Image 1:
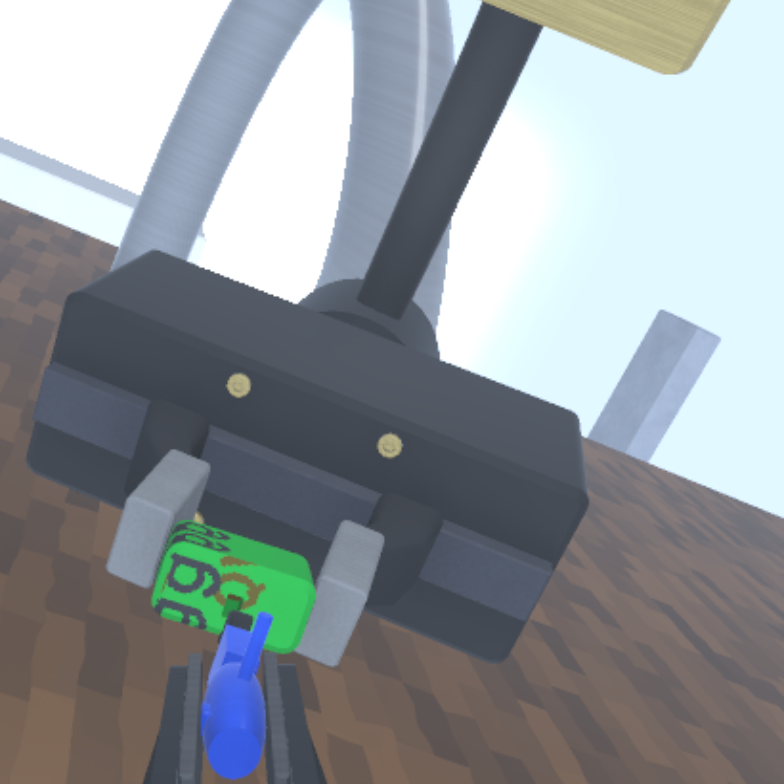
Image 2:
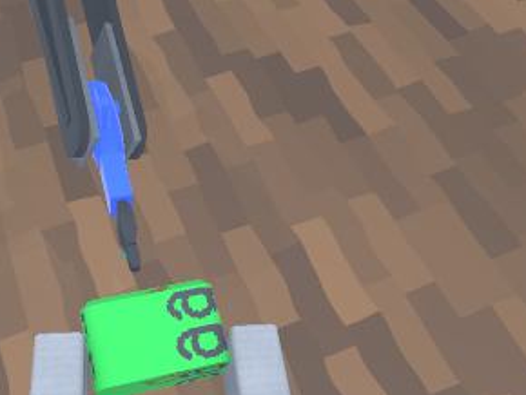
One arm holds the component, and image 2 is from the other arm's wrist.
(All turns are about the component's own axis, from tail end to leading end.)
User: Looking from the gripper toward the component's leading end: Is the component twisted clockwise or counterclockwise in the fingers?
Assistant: Clockwise
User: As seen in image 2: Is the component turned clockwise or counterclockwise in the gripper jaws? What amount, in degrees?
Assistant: Counterclockwise, 19°
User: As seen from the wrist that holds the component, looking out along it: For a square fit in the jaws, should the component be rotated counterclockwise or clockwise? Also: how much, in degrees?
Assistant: Counterclockwise, 19°
